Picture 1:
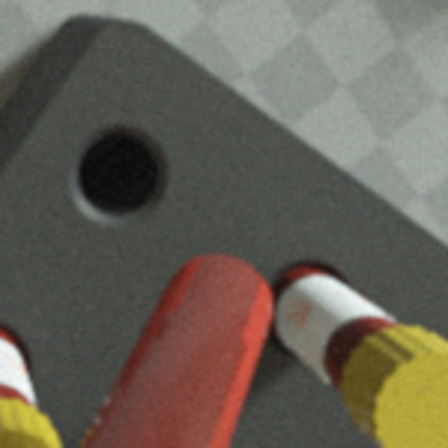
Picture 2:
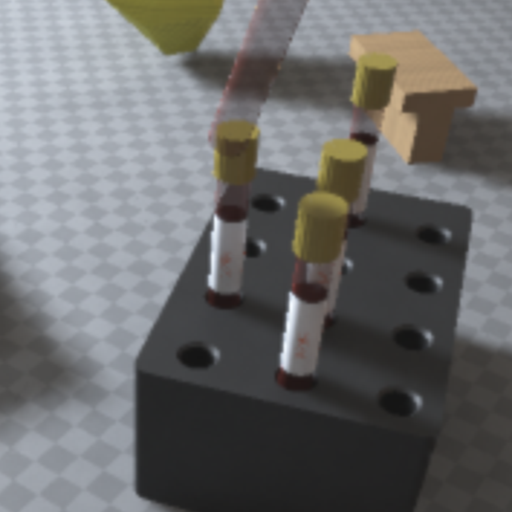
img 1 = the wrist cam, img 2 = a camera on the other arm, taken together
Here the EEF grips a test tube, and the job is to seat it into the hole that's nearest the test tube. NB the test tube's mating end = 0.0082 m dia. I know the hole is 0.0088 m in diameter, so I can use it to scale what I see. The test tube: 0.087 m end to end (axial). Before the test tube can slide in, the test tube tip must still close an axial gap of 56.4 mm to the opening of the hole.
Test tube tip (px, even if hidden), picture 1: (218, 302)
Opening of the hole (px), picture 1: (118, 176)
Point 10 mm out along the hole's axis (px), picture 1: (130, 186)
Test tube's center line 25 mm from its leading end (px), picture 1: (165, 424)
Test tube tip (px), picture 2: (225, 144)
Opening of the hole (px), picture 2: (197, 355)
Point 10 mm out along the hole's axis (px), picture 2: (199, 323)
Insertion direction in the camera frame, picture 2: [-0.03, 0.71, 0.70]
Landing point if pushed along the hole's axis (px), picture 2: (211, 350)
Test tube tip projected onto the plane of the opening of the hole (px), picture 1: (126, 211)
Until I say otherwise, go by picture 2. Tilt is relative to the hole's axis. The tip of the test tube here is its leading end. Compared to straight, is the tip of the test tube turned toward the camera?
No
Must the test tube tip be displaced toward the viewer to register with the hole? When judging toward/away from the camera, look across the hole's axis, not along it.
Yes
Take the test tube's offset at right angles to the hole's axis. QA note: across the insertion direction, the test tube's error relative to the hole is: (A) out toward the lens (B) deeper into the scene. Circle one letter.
B
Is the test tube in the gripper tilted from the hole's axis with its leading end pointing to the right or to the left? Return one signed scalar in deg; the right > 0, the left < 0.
-14
